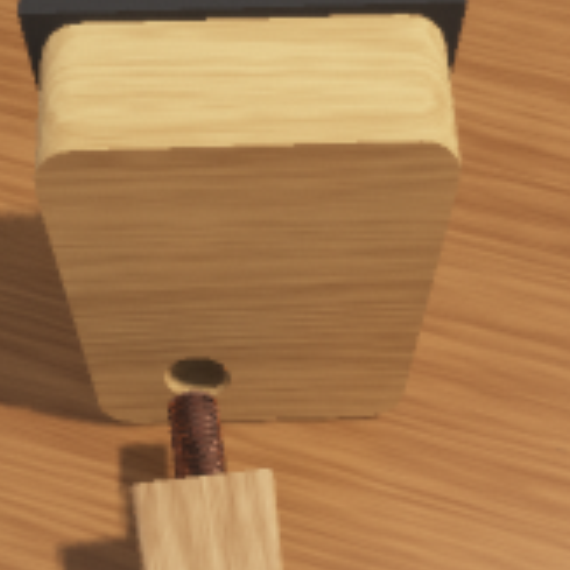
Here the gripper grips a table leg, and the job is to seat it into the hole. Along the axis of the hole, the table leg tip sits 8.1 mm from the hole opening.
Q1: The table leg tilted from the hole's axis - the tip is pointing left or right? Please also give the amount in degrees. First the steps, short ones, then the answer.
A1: Tip at (192, 404)
30 mm back along its center line: (209, 543)
If it were straight, that would be at (193, 546)
The difference has a component of 16.0 px right
At about 5.46 px/mm, that's 16.0 / 5.46 = 2.9 mm
Its rear end leans asin(2.9 / 30) = 6° that way, so its tip points left
So: 6 degrees left
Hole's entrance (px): (197, 378)
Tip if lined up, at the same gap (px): (198, 413)
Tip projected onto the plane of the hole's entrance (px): (192, 368)
